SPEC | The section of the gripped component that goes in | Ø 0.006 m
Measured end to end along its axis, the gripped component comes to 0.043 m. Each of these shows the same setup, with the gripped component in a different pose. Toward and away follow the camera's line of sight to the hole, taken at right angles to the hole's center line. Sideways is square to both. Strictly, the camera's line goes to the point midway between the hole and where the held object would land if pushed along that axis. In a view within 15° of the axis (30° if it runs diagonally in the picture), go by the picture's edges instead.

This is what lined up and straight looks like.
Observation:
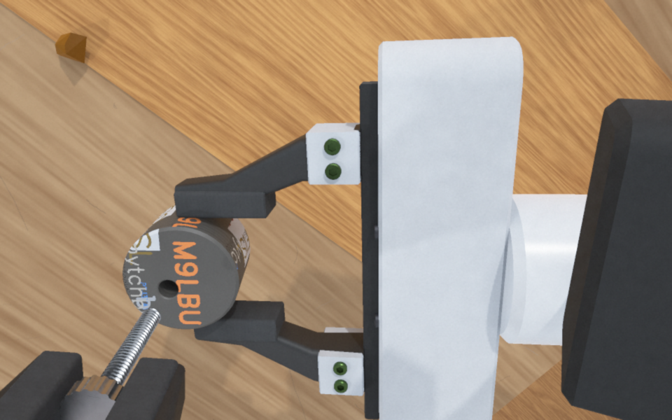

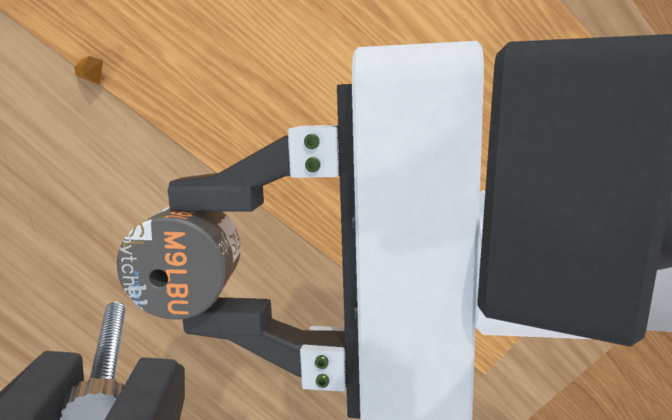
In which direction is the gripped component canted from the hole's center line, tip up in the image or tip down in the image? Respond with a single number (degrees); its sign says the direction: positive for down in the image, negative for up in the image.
-11.5
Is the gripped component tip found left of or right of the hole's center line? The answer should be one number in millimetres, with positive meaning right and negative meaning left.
-3
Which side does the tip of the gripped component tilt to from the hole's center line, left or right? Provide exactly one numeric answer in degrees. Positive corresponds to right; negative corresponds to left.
-17.0
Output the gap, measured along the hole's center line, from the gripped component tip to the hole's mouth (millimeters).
28 mm

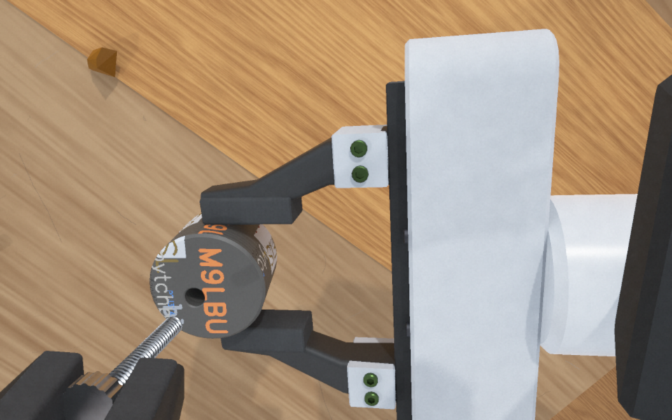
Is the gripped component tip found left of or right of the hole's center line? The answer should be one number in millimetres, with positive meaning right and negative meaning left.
-1
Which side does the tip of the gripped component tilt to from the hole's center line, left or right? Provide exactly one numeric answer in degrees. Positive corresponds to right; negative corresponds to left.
7.6
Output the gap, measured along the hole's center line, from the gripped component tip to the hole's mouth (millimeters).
14 mm

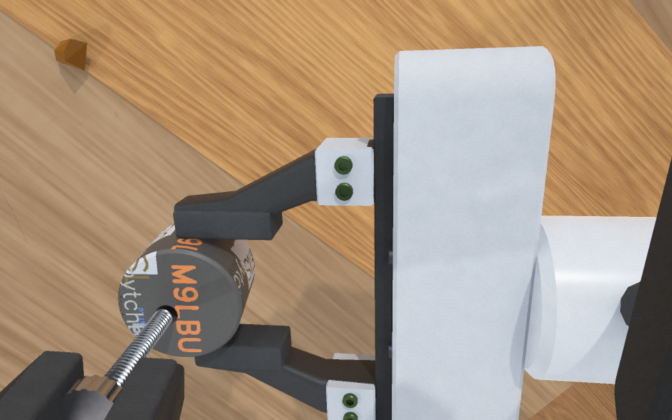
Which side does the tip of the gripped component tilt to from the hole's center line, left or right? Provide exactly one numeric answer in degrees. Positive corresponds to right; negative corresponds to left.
3.8
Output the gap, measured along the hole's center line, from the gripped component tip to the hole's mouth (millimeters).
4 mm

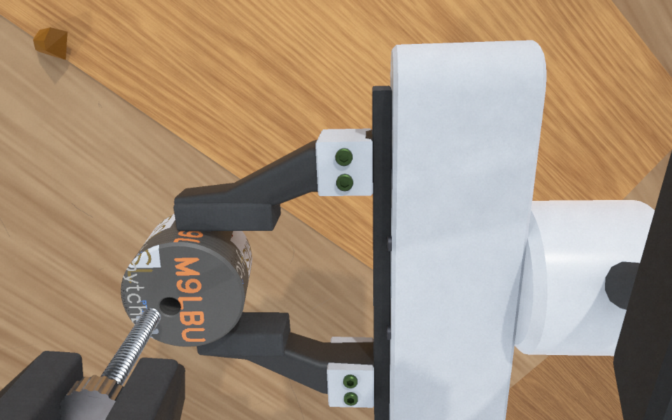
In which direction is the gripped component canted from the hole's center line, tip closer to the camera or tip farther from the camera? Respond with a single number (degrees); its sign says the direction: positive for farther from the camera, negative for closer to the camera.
0.6
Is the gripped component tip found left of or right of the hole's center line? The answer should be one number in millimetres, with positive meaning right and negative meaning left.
-4
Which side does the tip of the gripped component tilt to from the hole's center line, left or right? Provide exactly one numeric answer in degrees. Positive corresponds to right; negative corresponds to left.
3.2
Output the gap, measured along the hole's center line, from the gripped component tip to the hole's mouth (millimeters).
7 mm

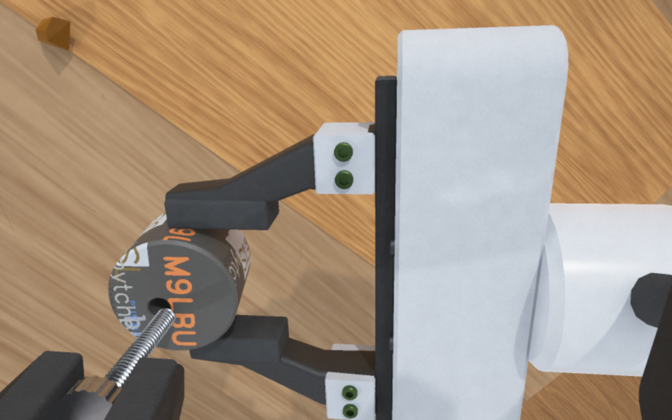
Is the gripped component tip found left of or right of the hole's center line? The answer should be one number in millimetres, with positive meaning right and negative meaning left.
3
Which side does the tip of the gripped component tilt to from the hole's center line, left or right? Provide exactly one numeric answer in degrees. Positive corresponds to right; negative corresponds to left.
6.8
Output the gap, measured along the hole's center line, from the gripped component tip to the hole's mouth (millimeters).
0 mm

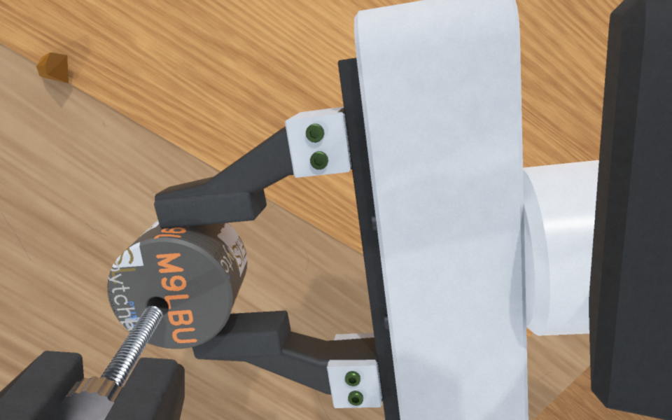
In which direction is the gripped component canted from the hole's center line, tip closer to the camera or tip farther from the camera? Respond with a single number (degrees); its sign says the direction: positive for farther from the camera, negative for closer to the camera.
-2.2
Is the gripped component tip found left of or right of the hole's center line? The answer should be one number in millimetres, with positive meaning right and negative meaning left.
0
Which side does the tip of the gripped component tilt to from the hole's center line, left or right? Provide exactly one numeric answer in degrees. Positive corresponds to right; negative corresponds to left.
-1.8
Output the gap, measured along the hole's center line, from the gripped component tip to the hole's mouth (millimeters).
4 mm
